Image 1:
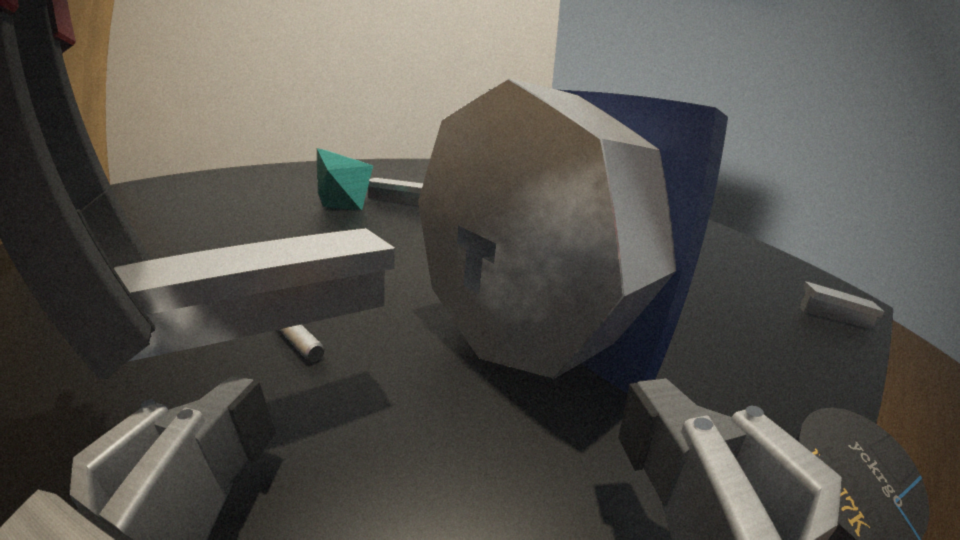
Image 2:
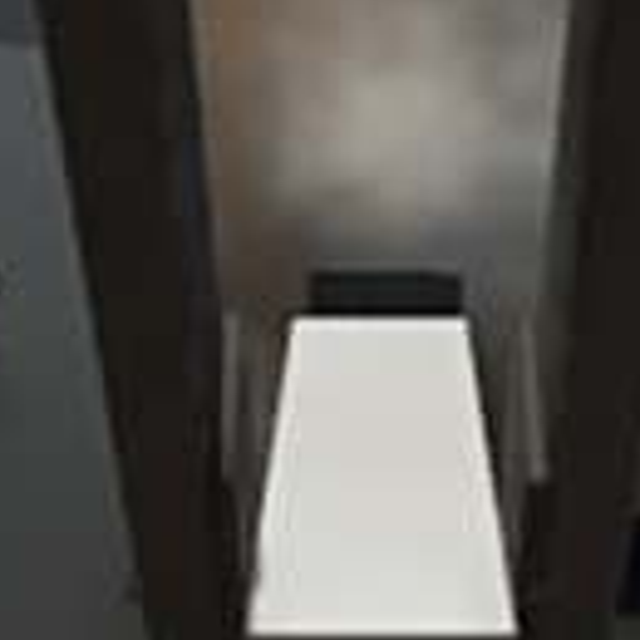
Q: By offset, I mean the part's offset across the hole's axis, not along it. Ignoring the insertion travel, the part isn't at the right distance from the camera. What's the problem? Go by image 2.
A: It's too close to the camera.

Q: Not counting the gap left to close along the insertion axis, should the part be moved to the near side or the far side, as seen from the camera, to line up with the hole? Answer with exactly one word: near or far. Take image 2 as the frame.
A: far

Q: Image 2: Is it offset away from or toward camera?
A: Toward

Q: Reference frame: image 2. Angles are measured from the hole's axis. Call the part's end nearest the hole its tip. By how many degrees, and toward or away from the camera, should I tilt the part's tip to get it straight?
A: 2 degrees, toward the camera.

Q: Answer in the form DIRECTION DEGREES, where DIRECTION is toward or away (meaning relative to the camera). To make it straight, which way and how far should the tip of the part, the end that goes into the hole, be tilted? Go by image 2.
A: toward 2

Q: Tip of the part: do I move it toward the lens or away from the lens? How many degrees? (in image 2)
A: Toward the lens, 2°
